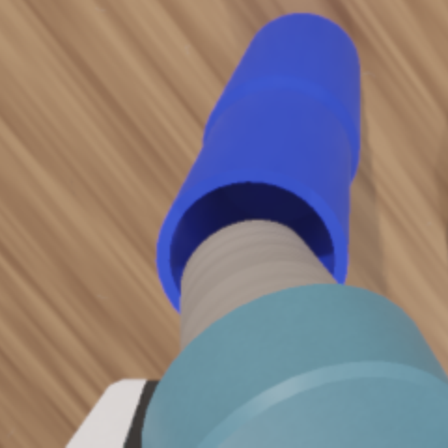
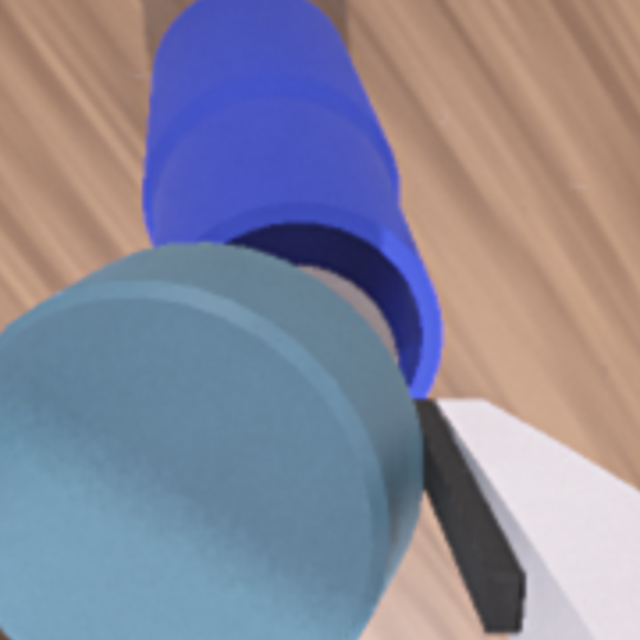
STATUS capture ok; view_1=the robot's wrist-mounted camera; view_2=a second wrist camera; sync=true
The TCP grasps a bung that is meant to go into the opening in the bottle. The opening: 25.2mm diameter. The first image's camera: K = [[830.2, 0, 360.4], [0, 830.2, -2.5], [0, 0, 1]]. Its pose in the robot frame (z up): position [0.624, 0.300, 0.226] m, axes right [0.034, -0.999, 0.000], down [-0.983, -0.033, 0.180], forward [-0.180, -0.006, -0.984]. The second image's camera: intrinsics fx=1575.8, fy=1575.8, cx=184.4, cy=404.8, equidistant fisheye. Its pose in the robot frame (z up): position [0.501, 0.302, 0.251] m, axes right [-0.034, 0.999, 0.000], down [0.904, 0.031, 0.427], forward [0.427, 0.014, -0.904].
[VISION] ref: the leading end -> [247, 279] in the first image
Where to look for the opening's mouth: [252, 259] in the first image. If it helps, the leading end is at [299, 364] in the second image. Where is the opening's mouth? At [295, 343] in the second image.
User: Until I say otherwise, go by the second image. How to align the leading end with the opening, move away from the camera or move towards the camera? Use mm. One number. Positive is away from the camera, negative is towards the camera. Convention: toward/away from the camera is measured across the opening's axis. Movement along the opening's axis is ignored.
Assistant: +0.2
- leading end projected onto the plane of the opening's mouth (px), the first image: [252, 260]
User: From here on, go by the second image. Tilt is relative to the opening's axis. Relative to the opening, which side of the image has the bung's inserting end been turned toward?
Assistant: Right
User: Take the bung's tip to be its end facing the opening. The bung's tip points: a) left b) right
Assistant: b
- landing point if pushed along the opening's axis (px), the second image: [295, 341]
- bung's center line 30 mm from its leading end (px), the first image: [302, 435]
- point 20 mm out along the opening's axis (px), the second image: [310, 433]
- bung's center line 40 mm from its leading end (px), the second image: [153, 515]
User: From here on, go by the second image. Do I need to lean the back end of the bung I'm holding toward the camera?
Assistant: No.
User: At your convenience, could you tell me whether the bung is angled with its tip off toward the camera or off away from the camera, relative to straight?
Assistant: Away
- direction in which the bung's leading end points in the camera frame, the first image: [-0.33, -0.28, 0.90]
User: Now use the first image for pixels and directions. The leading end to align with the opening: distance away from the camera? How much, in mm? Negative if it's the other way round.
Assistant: -0.2
